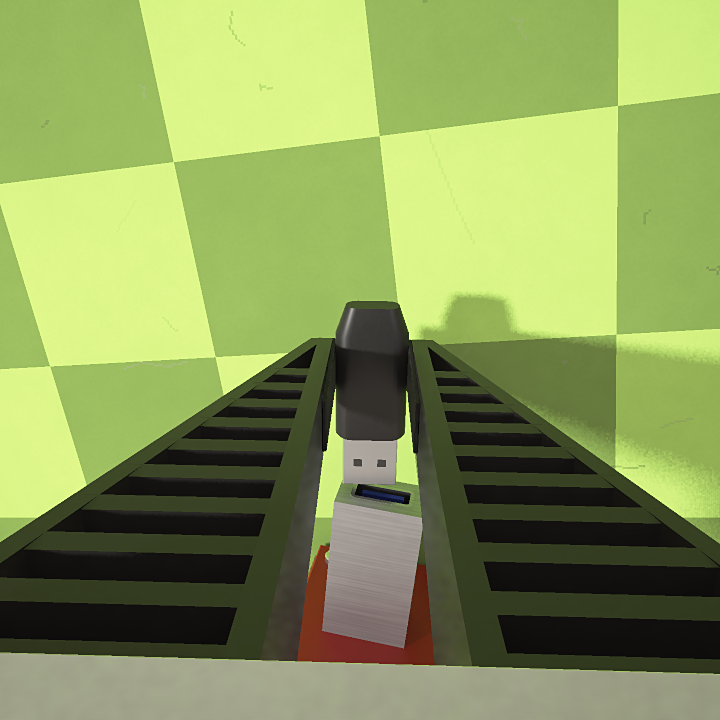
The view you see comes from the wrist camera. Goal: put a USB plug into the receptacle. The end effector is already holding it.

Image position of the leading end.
(369, 479)
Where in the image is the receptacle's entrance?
(382, 494)
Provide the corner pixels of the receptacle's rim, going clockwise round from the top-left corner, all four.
(358, 483), (411, 493), (408, 505), (354, 495)
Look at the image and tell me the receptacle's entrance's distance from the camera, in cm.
15.5 cm
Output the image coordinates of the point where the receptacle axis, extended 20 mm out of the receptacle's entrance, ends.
(392, 415)
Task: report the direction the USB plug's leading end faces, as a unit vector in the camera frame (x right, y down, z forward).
[-0.01, 0.93, 0.37]
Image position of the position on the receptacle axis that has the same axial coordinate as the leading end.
(383, 485)
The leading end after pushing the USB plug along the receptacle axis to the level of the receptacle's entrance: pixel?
(368, 487)
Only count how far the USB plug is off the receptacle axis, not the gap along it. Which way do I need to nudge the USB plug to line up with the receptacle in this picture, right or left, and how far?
Right, 3 mm
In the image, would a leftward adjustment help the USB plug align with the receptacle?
No
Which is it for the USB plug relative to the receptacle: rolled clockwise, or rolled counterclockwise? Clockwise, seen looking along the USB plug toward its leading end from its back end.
Counterclockwise
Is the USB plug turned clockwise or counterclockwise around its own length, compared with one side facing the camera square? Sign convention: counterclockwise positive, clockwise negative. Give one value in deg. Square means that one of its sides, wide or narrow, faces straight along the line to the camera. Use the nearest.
0
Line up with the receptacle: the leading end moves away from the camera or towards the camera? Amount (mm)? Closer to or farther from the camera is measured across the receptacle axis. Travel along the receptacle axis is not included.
Towards, 2 mm
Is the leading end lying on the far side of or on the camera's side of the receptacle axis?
Far side
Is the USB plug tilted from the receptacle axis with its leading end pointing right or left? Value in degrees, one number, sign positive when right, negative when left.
5
